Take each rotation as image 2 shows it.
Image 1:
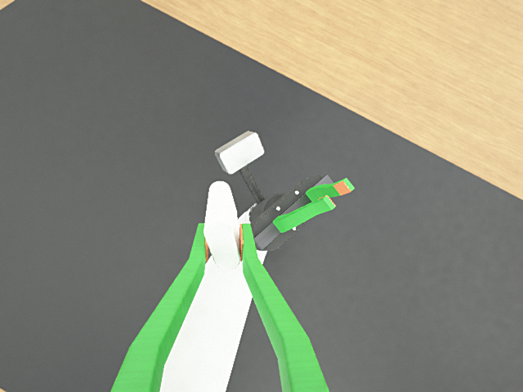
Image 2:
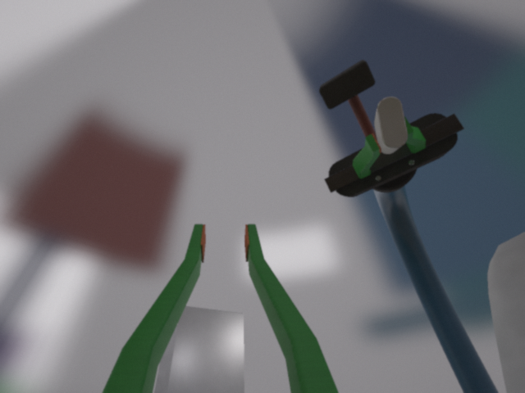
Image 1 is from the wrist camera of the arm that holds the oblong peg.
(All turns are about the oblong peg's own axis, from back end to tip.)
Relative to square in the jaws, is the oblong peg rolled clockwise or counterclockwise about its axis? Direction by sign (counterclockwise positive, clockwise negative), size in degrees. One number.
-16
